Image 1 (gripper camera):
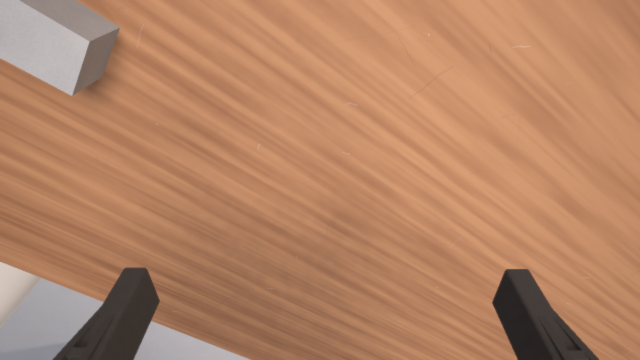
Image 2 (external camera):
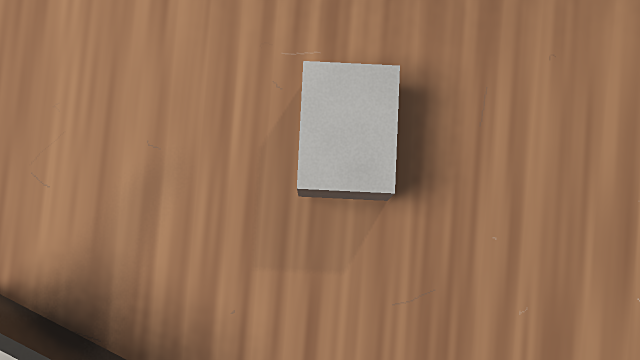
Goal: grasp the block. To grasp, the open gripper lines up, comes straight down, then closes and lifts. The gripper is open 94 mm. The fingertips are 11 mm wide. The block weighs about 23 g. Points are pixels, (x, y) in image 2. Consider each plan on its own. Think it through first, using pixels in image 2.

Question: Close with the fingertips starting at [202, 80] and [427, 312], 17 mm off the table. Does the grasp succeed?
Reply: Way in: clear.
The fingers overlap it by 9 mm from their tips.
They only catch its edge, so the first finger pushes it aside.
Answer: No

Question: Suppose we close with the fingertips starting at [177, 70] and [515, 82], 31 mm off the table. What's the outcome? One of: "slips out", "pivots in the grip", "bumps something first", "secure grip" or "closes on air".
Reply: Way in: clear.
Between the pads: nothing. They close 5 mm short of it.
Answer: closes on air
